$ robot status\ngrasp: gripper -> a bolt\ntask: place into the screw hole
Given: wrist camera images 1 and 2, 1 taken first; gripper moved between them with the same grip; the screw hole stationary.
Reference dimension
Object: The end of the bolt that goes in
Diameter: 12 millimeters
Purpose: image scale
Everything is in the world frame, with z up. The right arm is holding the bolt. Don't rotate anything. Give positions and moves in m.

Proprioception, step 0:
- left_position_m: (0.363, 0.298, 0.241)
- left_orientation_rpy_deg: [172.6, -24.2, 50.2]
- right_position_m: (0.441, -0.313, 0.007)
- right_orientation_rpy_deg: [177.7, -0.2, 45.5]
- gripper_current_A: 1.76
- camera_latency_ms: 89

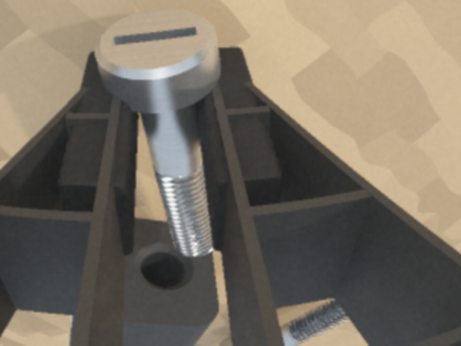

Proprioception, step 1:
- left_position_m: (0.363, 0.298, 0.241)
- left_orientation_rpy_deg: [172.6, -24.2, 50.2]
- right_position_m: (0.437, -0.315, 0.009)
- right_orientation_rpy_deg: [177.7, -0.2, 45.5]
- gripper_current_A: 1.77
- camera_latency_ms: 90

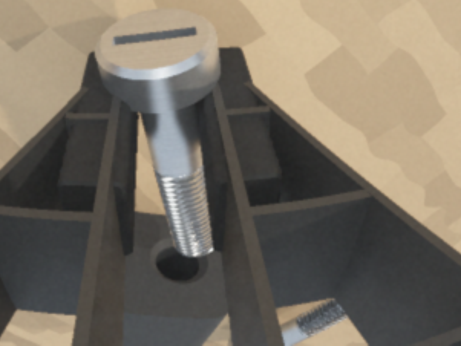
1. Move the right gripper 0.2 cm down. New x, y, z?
(0.437, -0.315, 0.007)
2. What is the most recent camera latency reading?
90 ms
